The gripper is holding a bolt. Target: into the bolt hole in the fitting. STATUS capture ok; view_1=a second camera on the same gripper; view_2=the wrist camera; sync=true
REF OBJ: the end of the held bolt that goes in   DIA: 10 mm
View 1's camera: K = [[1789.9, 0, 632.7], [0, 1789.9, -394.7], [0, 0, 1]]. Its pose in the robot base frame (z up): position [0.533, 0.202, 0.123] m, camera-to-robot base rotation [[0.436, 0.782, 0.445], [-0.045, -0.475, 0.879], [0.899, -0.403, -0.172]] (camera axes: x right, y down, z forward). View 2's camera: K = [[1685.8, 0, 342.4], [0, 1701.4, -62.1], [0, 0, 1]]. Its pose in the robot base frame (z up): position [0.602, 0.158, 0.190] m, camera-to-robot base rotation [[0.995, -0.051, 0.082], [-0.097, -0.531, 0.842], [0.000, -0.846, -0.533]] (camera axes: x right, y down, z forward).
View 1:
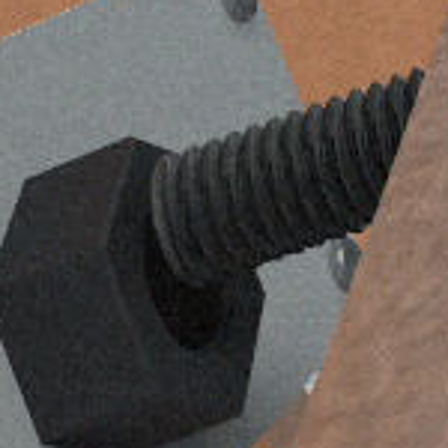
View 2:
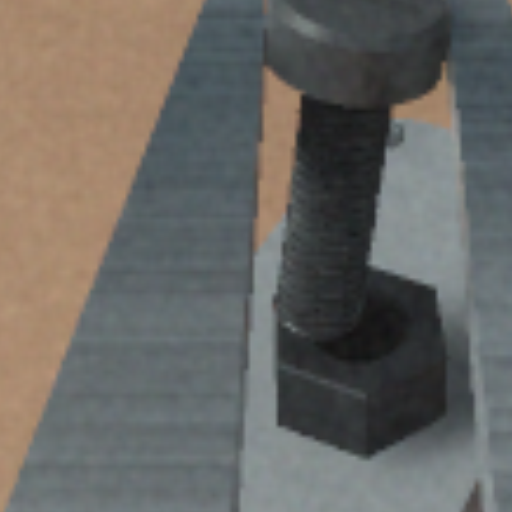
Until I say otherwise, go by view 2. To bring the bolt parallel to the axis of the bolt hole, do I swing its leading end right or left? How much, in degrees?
Right, 7°
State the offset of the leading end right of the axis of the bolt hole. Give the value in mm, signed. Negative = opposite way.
-4.6
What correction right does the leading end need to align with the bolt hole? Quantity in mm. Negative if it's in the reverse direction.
4.6
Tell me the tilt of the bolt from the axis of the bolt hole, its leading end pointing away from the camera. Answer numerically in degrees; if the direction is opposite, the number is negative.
-5
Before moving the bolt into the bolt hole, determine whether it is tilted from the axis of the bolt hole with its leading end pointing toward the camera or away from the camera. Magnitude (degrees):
Toward, 5°
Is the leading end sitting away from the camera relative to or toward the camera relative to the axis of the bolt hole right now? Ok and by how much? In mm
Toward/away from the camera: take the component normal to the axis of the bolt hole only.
Toward, 0.1 mm
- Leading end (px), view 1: [178, 222]
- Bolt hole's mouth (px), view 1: [190, 273]
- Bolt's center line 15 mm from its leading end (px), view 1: [370, 155]
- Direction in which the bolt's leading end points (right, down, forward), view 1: [-0.94, 0.34, 0.05]
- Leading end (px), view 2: [317, 312]
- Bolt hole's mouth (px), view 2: [358, 323]
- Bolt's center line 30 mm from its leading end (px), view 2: [349, 87]
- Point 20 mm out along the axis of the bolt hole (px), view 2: [359, 187]
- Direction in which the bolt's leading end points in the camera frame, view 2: [-0.12, 0.88, 0.45]
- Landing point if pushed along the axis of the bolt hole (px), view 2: [317, 324]
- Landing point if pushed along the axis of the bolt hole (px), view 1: [156, 231]
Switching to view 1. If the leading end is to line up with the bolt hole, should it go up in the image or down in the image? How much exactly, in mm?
Down, 3.7 mm
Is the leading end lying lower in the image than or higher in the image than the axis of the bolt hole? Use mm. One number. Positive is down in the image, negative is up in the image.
-3.7
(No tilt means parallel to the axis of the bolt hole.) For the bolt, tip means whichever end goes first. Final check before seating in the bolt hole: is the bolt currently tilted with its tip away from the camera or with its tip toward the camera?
It is tilted with its tip 8° toward the camera.
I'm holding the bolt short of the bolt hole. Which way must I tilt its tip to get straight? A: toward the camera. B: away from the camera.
B
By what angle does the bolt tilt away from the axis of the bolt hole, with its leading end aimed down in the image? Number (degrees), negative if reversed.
-3
